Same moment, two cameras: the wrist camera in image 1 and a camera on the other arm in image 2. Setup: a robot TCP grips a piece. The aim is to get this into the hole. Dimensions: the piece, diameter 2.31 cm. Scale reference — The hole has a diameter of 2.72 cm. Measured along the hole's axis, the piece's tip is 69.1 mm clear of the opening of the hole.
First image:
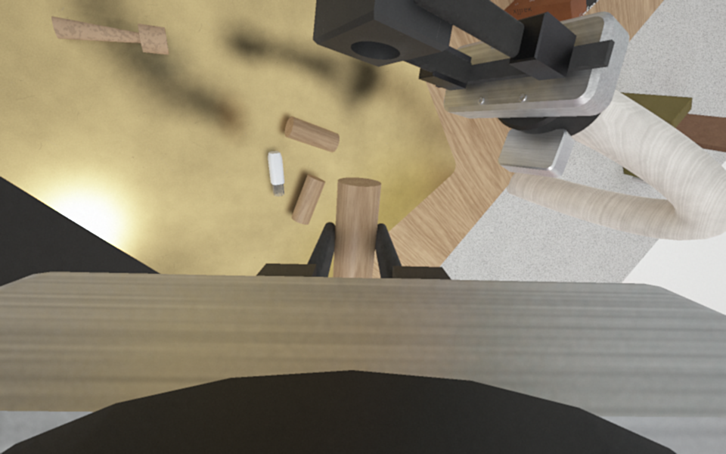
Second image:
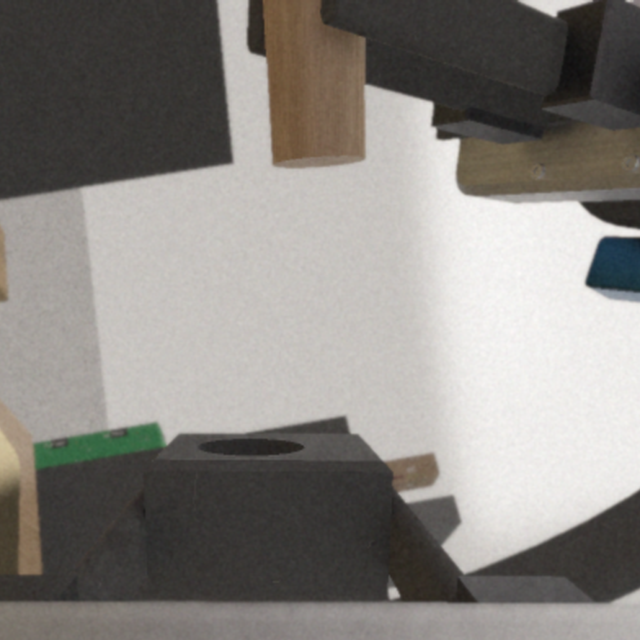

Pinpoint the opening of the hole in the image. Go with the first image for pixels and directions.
(375, 51)
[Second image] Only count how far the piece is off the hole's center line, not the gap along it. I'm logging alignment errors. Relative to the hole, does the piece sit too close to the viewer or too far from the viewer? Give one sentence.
It sits too far from the viewer.
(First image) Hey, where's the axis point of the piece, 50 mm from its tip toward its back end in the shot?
(353, 266)
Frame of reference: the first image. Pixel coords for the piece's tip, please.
(359, 181)
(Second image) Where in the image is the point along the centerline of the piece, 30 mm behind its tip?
(314, 19)
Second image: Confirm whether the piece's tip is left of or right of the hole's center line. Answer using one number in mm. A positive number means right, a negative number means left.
16.3
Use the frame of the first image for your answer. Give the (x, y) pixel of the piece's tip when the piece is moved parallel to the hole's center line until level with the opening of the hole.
(378, 37)
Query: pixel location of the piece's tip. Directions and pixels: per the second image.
(318, 162)
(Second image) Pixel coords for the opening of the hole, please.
(250, 446)
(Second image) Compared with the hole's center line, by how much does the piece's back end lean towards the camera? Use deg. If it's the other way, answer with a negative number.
7
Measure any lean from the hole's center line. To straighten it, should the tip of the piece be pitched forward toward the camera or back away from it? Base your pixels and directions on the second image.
The tip should be pitched forward toward the camera.
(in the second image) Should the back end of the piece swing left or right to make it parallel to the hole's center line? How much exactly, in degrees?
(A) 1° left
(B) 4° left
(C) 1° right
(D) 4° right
D
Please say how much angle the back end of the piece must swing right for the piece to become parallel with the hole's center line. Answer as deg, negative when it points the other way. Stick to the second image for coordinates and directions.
4
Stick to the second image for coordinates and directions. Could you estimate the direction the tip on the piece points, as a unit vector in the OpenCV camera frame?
[0.06, 0.94, 0.34]
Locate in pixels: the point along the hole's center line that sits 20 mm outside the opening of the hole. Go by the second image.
(250, 366)
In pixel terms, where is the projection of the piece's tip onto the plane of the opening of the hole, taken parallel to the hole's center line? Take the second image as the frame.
(313, 440)
